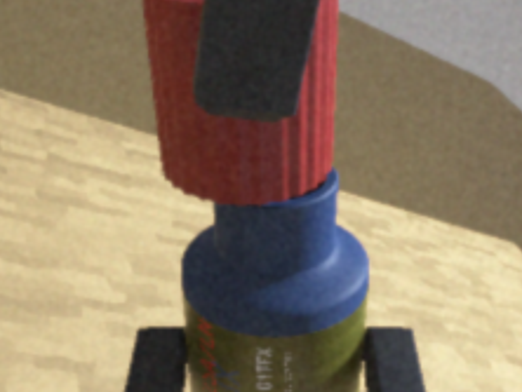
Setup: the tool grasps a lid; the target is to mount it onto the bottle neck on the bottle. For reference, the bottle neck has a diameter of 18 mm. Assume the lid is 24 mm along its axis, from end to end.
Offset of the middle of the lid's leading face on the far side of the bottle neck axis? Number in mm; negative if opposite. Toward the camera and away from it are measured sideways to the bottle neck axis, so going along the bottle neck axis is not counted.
-2.5
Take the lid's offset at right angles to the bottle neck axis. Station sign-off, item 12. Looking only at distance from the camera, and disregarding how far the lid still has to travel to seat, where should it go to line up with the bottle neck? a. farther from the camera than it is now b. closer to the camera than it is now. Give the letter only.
a
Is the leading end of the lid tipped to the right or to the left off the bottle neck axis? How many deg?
right, 1°
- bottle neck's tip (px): (275, 174)
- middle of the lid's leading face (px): (247, 160)
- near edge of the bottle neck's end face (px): (276, 206)
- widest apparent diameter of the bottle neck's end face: 127 px
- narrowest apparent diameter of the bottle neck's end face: 59 px
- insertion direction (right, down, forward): [0.00, 0.85, 0.53]
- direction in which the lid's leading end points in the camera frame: [0.01, 0.83, 0.56]
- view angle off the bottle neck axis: 62°
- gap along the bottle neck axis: 3.5 mm
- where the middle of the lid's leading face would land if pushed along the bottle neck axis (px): (247, 183)
